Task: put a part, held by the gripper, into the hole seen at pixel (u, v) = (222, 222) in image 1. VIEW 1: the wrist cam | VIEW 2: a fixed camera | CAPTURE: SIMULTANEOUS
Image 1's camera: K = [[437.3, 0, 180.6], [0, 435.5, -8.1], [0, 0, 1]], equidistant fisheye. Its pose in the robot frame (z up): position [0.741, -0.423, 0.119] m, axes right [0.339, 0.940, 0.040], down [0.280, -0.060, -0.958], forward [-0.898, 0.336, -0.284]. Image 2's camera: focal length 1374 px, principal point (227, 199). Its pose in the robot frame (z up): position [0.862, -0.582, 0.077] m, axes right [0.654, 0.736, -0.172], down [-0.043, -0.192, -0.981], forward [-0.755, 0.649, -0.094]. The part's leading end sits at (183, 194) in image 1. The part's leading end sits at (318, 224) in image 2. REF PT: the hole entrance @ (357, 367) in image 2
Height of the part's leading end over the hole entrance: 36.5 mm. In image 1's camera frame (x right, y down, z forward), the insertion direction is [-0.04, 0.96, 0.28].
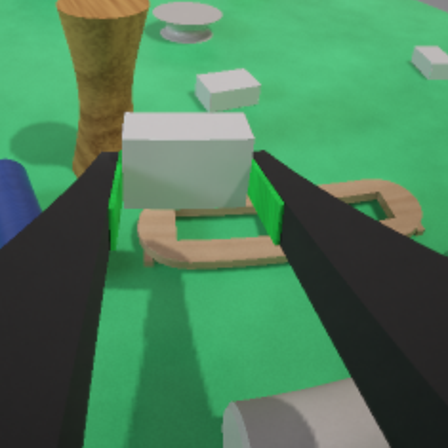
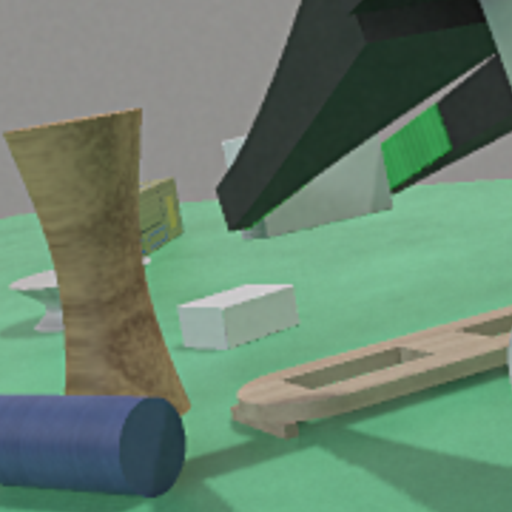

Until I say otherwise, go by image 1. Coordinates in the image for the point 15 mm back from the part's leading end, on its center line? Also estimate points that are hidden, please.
(186, 144)
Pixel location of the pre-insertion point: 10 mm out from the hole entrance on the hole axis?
(225, 202)
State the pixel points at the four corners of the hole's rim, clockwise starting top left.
(174, 208), (263, 205), (272, 235), (176, 240)
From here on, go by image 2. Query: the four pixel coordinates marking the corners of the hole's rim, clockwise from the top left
(279, 380), (399, 346), (436, 353), (312, 389)
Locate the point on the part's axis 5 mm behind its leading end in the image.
(313, 200)
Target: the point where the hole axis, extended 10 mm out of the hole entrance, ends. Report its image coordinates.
(350, 323)
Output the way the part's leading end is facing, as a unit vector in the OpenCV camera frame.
[0.20, 0.98, 0.02]
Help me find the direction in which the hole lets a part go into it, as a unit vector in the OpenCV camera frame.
[0.17, 0.98, 0.09]
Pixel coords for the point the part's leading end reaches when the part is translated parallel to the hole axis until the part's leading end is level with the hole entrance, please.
(348, 401)
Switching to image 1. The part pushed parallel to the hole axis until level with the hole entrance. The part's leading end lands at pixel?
(178, 279)
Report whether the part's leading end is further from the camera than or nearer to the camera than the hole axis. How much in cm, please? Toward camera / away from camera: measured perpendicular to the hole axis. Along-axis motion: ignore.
nearer, 2.63 cm
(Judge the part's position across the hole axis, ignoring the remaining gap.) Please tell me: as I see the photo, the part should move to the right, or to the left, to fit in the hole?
To the right
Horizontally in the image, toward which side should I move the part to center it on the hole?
The right.
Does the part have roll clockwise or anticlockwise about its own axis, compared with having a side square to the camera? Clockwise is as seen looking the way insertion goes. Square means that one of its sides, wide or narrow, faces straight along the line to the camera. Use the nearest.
anticlockwise
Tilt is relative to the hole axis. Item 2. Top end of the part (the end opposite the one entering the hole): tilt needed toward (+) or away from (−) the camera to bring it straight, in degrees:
4°
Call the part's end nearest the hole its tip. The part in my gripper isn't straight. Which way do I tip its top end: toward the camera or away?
Toward the camera.
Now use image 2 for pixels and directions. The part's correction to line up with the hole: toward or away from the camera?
Away
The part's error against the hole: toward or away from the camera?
Toward
